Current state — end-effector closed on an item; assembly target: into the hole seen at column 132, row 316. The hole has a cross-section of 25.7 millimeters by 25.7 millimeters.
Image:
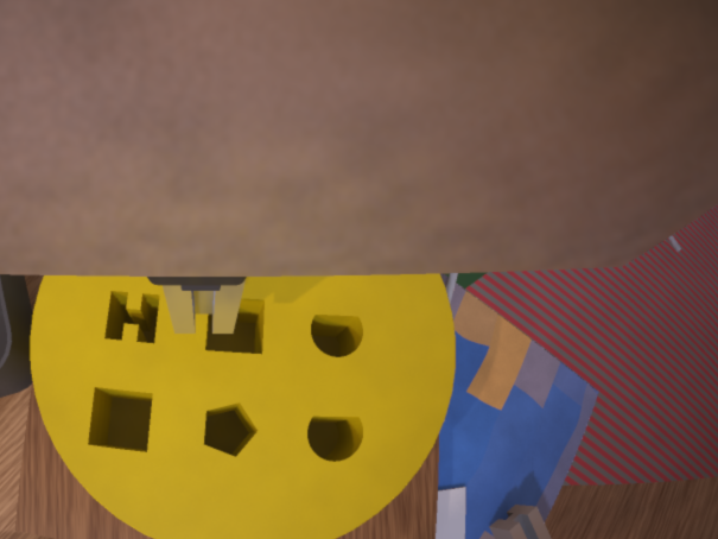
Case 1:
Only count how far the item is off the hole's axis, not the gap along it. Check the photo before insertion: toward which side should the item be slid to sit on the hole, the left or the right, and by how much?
The left, 34.2 mm
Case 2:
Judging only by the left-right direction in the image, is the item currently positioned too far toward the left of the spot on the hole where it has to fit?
No
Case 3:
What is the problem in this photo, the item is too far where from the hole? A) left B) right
B
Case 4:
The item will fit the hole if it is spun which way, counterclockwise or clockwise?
clockwise
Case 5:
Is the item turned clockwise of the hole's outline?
No.
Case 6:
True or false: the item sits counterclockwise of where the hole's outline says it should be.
True.
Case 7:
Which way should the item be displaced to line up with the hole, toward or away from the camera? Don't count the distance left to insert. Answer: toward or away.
away
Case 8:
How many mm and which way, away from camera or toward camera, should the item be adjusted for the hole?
13.2 mm away from the camera.
